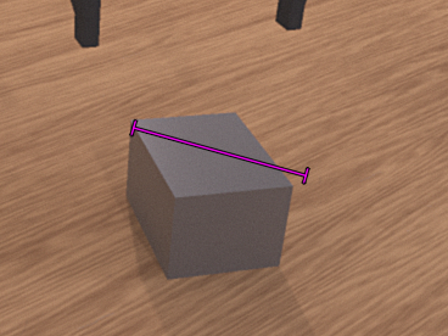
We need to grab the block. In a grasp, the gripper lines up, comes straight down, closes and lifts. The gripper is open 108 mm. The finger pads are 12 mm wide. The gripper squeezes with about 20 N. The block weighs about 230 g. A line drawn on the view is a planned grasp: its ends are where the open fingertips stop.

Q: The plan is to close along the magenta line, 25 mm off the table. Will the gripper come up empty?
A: Yes.
